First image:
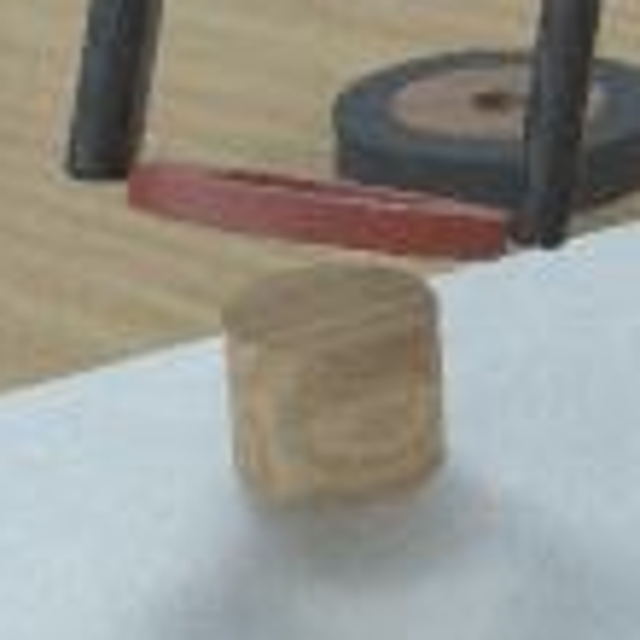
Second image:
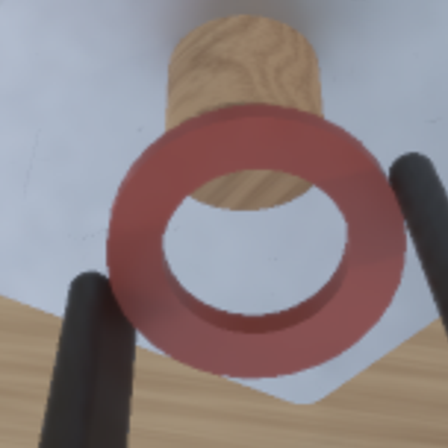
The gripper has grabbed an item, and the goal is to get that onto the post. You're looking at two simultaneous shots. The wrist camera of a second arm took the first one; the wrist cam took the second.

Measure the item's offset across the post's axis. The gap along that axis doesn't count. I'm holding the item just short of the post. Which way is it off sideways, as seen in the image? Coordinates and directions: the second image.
Right.
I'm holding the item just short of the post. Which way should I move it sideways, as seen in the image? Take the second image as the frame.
Left.
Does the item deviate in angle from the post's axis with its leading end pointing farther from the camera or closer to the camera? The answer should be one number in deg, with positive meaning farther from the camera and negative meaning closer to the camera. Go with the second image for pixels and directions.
+22
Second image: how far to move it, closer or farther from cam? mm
closer, 3.8 mm
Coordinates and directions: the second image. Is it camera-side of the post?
No.
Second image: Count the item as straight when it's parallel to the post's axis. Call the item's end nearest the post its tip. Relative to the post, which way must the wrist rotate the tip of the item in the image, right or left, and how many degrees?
Right, 2 degrees
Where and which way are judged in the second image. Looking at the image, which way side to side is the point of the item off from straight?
Left
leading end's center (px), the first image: (316, 231)
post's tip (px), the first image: (330, 306)
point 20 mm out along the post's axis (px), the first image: (318, 116)
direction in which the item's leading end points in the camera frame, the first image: [-0.14, 0.99, -0.04]
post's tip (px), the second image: (244, 158)
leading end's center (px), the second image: (254, 236)
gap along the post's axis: 9.7 mm
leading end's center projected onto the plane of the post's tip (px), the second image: (253, 177)
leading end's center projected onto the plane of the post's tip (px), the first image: (322, 323)
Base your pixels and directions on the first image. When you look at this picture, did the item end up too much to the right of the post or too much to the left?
left
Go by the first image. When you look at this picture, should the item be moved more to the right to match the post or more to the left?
right
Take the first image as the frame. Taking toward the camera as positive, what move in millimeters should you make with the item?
-3.8 mm
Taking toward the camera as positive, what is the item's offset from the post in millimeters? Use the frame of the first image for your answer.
3.8 mm
